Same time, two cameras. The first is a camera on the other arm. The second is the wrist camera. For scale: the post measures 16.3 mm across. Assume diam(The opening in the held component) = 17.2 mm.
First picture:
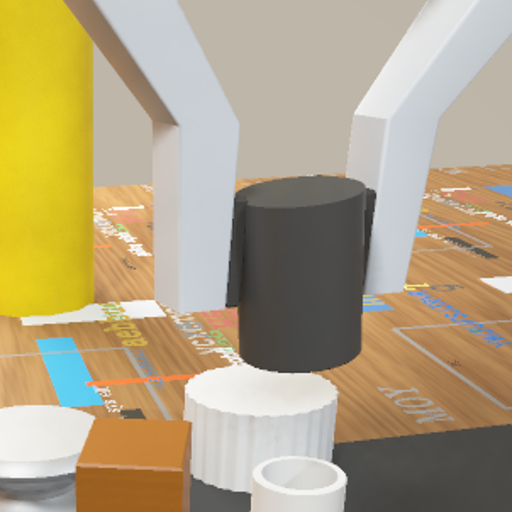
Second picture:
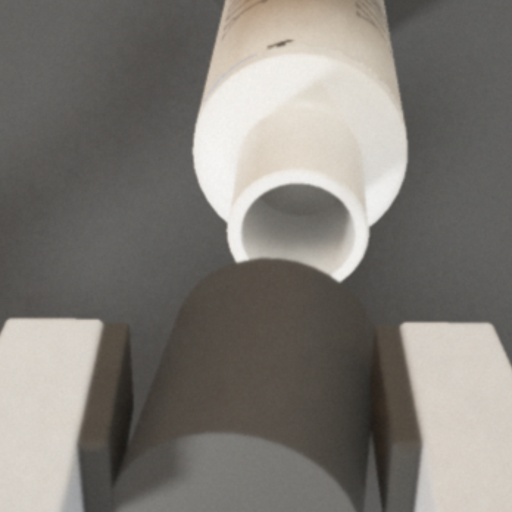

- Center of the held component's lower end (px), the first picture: [299, 351]
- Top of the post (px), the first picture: [299, 473]
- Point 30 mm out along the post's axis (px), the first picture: [313, 307]
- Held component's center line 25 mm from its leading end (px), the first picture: [298, 199]
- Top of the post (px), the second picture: [298, 234]
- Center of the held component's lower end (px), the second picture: [275, 344]
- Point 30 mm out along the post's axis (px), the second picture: [293, 390]
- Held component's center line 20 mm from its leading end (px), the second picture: [245, 480]
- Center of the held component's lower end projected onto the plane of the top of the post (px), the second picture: [282, 233]
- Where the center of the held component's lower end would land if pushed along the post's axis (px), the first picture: [290, 475]

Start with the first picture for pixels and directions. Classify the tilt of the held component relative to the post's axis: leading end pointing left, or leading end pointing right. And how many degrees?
Right, 4 deg

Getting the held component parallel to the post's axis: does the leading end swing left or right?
Left

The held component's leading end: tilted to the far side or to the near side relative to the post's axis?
Far side

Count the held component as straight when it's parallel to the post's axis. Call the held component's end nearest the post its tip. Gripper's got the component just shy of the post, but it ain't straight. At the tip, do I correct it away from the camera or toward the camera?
Toward

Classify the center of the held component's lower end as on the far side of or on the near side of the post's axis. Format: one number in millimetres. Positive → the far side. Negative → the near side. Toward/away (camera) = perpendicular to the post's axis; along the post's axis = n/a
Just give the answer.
-1.0

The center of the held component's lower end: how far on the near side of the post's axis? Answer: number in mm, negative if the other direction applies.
1.0

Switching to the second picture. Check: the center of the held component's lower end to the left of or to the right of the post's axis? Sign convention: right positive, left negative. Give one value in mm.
-1.9

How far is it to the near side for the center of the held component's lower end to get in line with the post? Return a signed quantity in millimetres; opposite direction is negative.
-0.1
